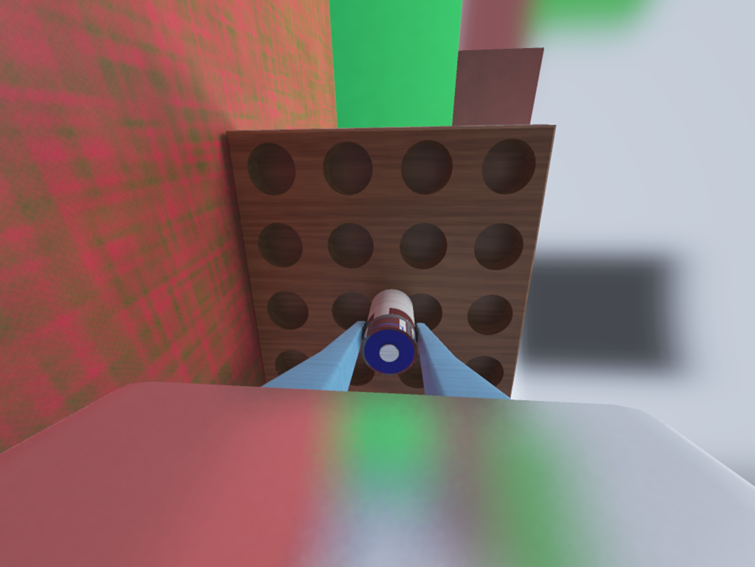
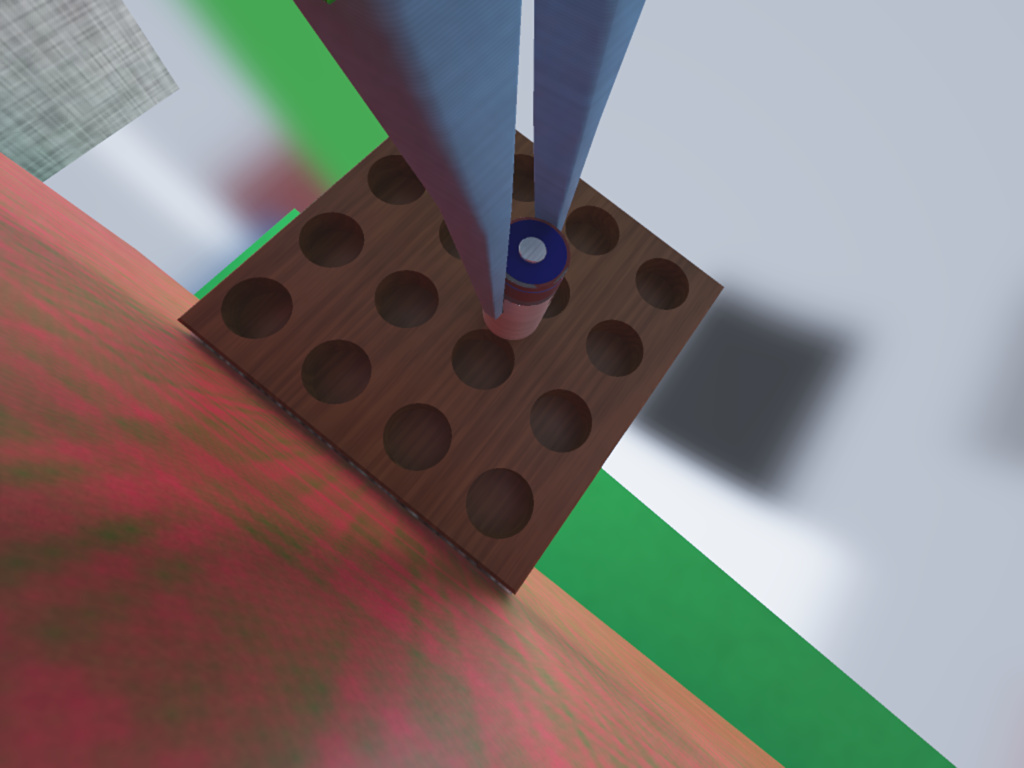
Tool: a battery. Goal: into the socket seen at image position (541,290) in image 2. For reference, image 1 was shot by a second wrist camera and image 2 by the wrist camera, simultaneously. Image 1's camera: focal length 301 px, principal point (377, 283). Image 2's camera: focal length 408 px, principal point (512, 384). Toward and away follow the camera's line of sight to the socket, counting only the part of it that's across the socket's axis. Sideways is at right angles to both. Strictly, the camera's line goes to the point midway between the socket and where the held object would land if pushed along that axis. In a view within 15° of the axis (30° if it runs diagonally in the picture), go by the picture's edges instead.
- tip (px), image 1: (391, 308)
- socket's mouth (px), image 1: (420, 313)
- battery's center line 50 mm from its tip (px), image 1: (389, 352)
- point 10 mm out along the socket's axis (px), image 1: (421, 320)
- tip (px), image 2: (511, 312)
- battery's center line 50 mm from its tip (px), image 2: (532, 251)
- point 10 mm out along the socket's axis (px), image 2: (545, 280)
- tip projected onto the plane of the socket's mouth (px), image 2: (511, 313)
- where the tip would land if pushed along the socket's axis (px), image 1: (391, 307)
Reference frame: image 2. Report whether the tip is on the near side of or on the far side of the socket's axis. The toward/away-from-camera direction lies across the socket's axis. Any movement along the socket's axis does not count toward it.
near side
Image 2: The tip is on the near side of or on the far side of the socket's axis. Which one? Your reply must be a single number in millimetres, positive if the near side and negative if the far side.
+16.0
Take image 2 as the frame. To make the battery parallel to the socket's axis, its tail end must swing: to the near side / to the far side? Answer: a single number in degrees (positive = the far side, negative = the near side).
0
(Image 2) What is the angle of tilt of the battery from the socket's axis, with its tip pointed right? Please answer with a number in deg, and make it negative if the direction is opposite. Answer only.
0
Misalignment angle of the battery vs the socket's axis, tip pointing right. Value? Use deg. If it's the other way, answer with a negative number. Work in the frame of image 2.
0
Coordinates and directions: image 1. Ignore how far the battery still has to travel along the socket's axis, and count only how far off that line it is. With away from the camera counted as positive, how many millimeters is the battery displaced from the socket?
-4.8 mm
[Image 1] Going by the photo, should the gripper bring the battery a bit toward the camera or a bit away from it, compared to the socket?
A bit away from the camera, 4.8 mm.
